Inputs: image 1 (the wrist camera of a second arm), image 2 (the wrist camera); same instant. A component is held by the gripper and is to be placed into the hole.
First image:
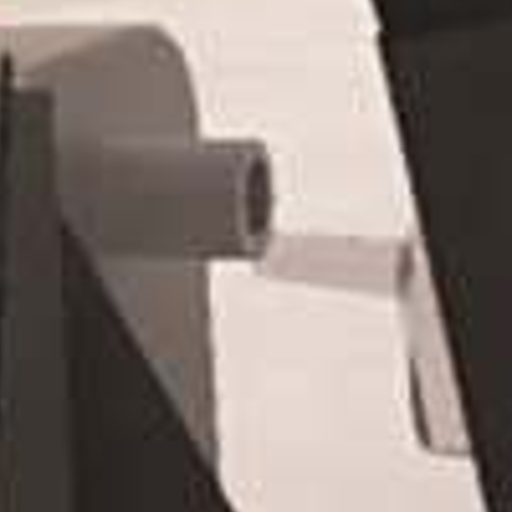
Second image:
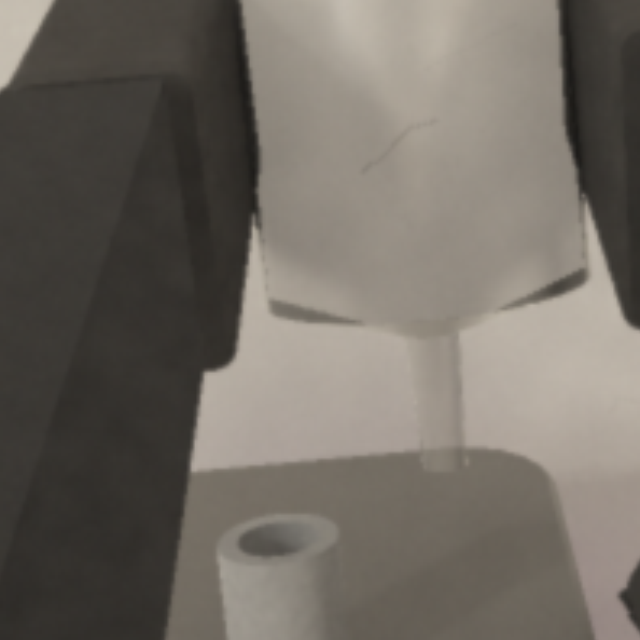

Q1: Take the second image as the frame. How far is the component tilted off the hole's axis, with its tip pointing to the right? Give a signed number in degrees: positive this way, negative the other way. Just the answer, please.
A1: 0
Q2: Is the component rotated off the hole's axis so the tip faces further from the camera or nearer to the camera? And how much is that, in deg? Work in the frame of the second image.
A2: 6° nearer
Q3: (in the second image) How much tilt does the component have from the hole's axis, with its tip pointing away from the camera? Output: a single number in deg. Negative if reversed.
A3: -6
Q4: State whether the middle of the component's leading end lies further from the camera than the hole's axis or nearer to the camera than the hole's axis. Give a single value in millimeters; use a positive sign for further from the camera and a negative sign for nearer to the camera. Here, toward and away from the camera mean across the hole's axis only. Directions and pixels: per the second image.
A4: 0
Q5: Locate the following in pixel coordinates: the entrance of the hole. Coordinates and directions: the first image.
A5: [257, 199]
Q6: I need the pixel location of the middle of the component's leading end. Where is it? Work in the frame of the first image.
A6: [258, 253]
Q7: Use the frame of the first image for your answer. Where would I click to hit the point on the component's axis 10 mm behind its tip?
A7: [418, 270]
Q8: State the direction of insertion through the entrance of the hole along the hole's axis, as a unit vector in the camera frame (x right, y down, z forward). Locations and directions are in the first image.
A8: [-0.93, 0.01, 0.36]
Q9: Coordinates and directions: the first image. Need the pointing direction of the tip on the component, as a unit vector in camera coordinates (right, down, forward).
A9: [-0.94, -0.09, 0.34]
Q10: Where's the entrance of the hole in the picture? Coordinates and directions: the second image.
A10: [278, 538]
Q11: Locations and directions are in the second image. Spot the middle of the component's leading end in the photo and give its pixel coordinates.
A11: [445, 466]
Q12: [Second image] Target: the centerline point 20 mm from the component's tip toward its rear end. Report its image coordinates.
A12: [416, 167]
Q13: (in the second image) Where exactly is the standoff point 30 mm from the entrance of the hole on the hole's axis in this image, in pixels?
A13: [229, 92]
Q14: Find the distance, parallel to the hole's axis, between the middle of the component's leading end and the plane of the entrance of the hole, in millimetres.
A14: 4 mm
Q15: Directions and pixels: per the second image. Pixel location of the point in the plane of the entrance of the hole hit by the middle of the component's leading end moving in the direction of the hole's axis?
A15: [449, 516]
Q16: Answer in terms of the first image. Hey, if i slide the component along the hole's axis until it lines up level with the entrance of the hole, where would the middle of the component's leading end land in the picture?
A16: [202, 253]
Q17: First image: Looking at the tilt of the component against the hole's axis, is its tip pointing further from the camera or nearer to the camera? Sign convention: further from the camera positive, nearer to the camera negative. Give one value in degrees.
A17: -2
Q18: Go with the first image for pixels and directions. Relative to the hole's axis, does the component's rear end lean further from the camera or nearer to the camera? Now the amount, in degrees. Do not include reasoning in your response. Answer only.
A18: 2° further
